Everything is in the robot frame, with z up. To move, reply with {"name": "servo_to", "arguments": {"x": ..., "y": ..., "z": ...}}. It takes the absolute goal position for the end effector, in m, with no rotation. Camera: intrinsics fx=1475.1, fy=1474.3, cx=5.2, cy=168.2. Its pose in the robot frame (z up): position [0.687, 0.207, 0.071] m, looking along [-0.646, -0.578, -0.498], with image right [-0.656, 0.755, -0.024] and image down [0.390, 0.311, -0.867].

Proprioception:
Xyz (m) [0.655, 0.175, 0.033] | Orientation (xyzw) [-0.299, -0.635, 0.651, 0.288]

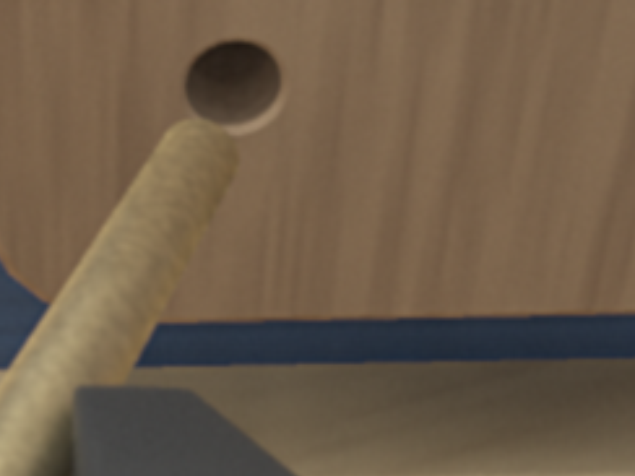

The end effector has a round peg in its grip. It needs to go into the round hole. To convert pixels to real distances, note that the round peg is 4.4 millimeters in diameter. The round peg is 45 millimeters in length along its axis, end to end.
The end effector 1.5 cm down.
{"name": "servo_to", "arguments": {"x": 0.655, "y": 0.175, "z": 0.018}}

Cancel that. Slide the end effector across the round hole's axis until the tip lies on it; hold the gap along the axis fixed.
{"name": "servo_to", "arguments": {"x": 0.653, "y": 0.177, "z": 0.034}}
